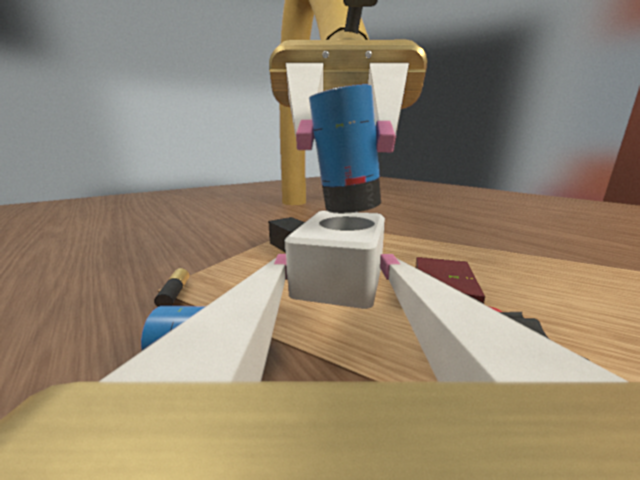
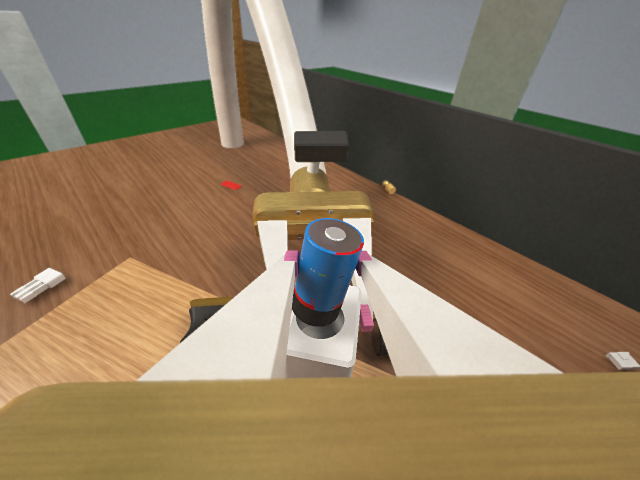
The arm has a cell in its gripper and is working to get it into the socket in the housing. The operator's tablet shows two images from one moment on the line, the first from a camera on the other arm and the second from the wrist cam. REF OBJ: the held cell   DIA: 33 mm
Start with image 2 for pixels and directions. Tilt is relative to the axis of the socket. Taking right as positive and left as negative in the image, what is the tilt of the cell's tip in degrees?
-7°
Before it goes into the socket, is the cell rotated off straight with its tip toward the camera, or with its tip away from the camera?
It's rotated with its tip toward the camera.
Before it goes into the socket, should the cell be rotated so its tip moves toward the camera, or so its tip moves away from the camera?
It should be rotated so its tip moves away from the camera.
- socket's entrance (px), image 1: (346, 222)
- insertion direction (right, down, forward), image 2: [-0.05, 0.77, 0.64]
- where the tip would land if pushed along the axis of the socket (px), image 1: (352, 223)
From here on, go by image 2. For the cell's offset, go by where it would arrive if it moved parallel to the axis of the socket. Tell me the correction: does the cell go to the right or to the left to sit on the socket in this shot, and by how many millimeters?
To the right, 3.8 millimeters
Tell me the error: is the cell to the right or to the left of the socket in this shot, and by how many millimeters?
To the left, 3.8 millimeters
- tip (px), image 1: (353, 205)
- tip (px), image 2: (315, 306)
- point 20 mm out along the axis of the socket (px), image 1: (347, 189)
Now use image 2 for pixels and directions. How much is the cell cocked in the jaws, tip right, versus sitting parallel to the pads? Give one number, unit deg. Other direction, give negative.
-10
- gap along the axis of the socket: 10.8 mm
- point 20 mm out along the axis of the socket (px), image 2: (321, 298)
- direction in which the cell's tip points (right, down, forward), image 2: [-0.18, 0.78, 0.60]
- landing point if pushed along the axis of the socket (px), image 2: (314, 315)
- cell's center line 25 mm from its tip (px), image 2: (322, 280)
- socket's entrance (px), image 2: (320, 317)
